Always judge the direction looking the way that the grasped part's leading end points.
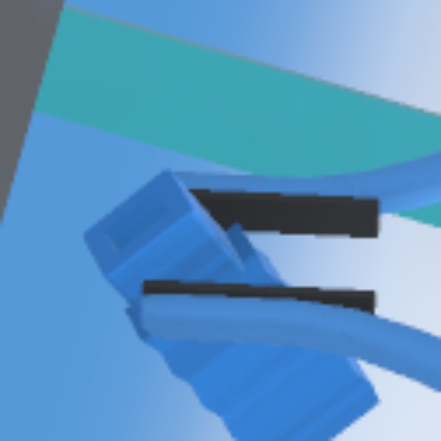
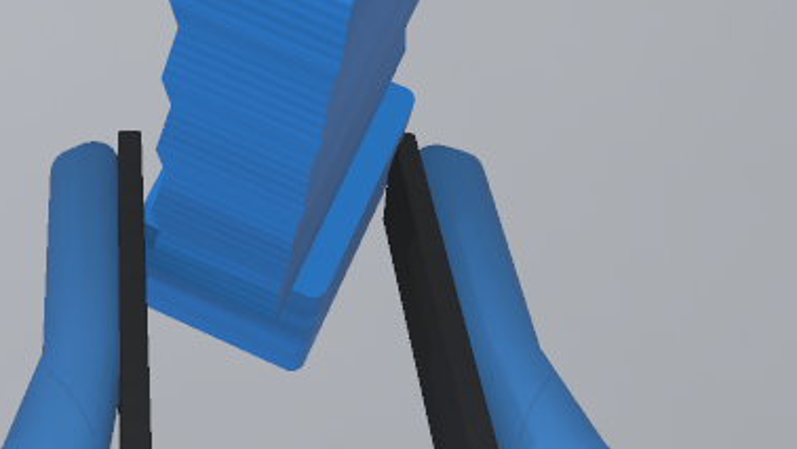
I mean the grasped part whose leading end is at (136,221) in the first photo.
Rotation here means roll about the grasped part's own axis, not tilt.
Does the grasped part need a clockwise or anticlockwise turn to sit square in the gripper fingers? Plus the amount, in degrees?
26° anticlockwise
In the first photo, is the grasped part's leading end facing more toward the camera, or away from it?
Toward
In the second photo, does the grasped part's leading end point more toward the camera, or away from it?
Away
